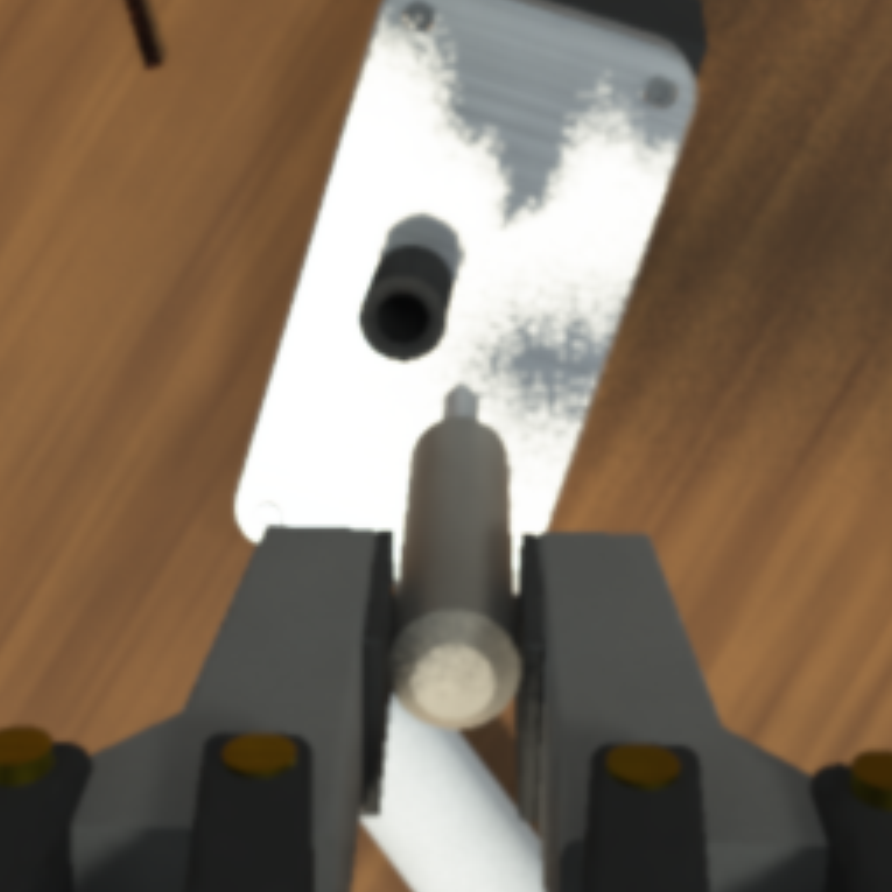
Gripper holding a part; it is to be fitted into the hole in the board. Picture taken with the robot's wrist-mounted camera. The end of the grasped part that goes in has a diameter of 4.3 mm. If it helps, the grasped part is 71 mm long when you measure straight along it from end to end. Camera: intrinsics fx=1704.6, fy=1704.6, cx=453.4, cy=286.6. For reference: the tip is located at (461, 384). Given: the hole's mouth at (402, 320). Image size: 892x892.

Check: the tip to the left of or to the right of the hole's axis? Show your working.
Tip at (461, 384), hole at (402, 320)
Gap along the axis ≈ 19.6 mm
Pushed straight in, it lands at (468, 336)
Its miss has a component of 67.9 px right
Scale that way ≈ 7.73 px/mm
Offset = 67.9 / 7.73 = 8.8 mm
Answer: right
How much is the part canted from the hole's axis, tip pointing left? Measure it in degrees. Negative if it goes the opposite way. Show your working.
Tip at (461, 384)
50 mm back along its center line: (456, 568)
If it were straight, that would be at (435, 560)
The difference has a component of 21.9 px right
At about 11.09 px/mm, that's 21.9 / 11.09 = 2.0 mm
Its tail end leans asin(2.0 / 50) = 2° that way, so its tip points left
Answer: 2
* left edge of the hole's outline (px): (375, 314)
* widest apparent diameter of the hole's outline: 55 px
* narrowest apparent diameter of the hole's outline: 52 px
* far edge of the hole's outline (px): (396, 345)
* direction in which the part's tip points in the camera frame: [0.01, -0.28, 0.96]
